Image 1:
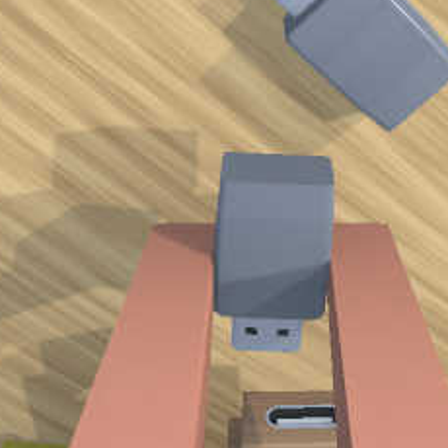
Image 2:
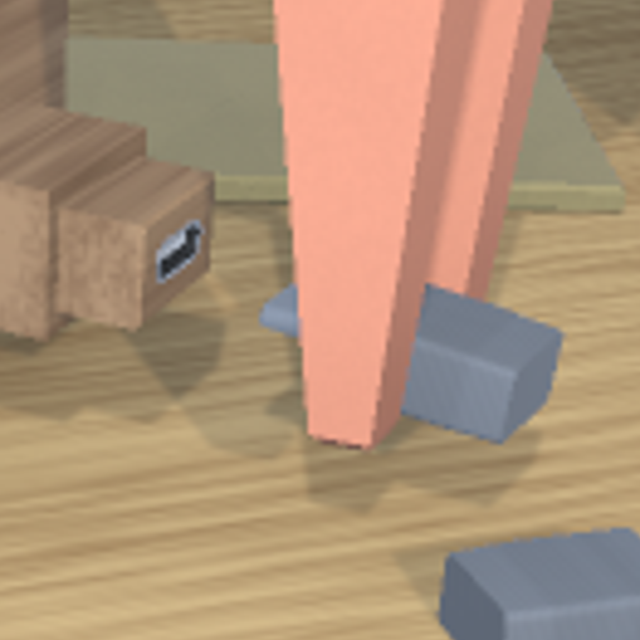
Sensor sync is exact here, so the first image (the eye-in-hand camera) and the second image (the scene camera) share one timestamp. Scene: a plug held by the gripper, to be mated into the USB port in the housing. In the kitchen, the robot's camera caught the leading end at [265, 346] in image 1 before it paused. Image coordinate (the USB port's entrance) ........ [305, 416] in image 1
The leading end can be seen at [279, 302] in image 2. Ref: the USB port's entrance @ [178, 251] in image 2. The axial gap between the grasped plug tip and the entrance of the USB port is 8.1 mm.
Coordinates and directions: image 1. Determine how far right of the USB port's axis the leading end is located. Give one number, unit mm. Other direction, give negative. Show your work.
Leading end at [265, 346], USB port at [305, 416]
Gap along the axis ≈ 8.1 mm
Pushed straight in, it lands at [266, 390]
Its miss has a component of 39.4 px left
Scale that way ≈ 8.14 px/mm
Offset = 39.4 / 8.14 = 4.8 mm
Answer: -4.8
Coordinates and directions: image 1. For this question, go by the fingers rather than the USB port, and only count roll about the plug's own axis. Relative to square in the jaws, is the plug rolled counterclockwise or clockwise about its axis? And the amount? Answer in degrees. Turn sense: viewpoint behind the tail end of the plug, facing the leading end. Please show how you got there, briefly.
Across its leading end, its midline runs from [231, 344] to [300, 347]
Square in the fingers, that would run from [231, 344] to [300, 347]
So it's rolled about 0°
Answer: 0°
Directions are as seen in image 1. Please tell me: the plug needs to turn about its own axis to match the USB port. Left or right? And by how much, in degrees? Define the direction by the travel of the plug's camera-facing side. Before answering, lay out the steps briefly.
Across its leading end, its midline runs from [231, 344] to [300, 347]
Matched to the USB port, that would run from [231, 345] to [300, 347]
So it's rolled about 1° left
Answer: right, 1°
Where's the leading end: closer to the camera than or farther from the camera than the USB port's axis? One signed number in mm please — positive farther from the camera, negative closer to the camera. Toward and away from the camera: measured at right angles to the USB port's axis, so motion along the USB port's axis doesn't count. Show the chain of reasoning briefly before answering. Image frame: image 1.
Image 1: leading end at [265, 346], USB port at [305, 416]
Image 2: leading end at [279, 302], USB port at [178, 251]
Let g be the gap along the axis, d the offset away from image 1's camera, and s the offset to the right in image 1
s ≈ -4.8 mm
In image 1 it looks 8.5 mm out along the axis: 0.65 g + 0.76 d + 0.03 s = 8.5
In image 2 it looks 9.8 mm out along the axis: 0.93 g + 0.13 d - 0.35 s = 9.8
Solving: g = 8.1 mm, d = 4.4 mm
Answer: 4.4
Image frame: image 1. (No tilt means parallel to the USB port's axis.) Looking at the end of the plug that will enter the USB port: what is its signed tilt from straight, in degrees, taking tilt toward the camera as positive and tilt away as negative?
5°
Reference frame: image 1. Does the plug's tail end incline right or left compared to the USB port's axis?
right
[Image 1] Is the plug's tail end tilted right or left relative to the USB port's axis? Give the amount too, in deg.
right, 3°
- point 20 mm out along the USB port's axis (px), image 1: [309, 297]
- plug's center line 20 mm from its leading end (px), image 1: [274, 205]
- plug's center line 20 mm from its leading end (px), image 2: [484, 371]
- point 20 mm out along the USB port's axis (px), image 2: [390, 298]
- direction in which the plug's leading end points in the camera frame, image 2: [-0.86, -0.38, 0.33]
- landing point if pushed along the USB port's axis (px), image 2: [197, 283]
